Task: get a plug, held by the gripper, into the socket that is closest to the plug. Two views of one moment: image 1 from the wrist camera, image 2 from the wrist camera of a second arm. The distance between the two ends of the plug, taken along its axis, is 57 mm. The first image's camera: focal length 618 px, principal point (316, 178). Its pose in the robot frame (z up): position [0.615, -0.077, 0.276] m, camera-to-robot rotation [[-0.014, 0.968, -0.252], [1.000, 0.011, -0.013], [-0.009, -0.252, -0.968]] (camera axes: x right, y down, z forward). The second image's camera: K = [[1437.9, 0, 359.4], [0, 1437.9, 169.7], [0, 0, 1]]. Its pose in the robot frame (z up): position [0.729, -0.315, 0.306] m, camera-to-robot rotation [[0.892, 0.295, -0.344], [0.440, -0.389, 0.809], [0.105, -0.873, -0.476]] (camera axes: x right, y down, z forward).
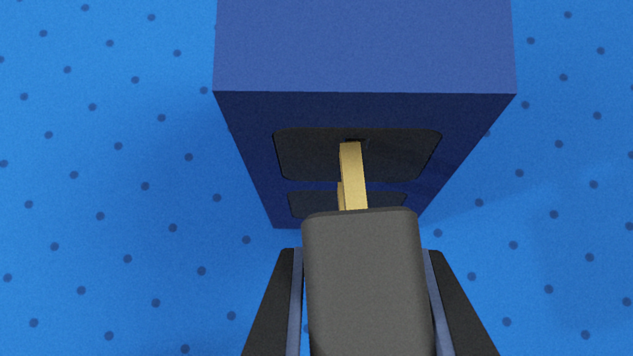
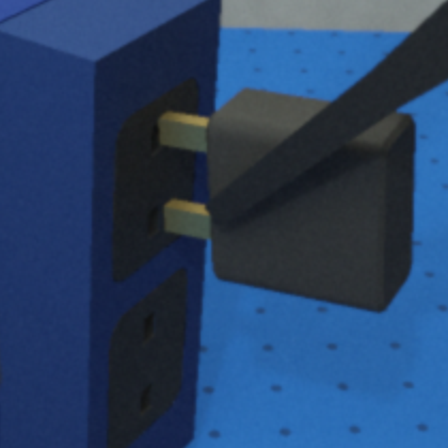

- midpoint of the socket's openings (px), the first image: (353, 159)
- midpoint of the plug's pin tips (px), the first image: (347, 167)
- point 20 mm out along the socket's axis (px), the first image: (353, 247)
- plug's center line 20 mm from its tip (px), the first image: (356, 256)
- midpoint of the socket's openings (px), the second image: (156, 180)
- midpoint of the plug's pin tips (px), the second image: (164, 171)
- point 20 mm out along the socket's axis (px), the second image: (231, 206)
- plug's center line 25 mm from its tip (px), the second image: (265, 190)
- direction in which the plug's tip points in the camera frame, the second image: [-0.93, -0.16, 0.32]
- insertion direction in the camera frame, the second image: [-0.89, -0.29, 0.34]
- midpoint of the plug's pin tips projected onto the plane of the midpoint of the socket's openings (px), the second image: (153, 167)
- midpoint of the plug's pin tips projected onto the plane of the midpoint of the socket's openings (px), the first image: (347, 153)
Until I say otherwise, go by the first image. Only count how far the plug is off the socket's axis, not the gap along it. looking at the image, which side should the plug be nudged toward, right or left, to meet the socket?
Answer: right
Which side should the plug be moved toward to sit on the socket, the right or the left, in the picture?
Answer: right
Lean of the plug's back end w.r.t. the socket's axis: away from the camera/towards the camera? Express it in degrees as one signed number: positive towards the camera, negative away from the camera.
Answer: 6
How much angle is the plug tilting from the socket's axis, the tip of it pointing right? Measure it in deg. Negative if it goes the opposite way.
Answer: -5
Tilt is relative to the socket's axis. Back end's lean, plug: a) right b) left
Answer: a
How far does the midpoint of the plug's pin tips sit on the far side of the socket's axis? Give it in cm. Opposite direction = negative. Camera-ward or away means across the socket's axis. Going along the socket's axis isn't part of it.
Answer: -0.4
